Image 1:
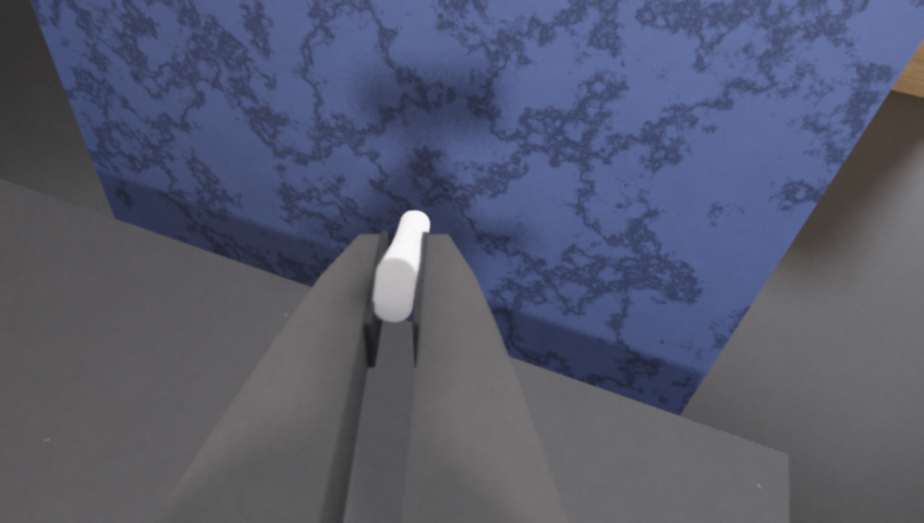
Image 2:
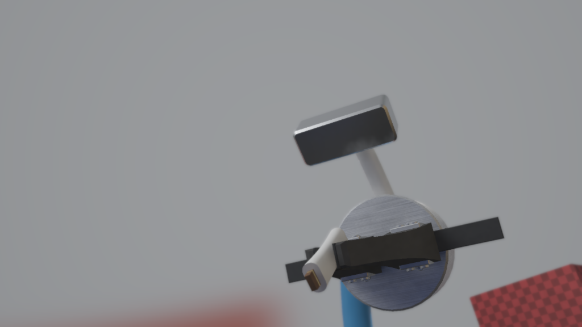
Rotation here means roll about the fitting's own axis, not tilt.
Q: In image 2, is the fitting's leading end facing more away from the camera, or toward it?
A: toward

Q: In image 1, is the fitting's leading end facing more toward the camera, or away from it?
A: away
